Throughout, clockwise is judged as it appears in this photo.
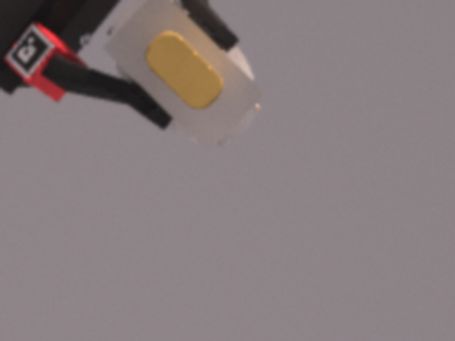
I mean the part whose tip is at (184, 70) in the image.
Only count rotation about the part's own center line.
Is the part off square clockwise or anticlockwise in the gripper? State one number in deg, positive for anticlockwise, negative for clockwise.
-4
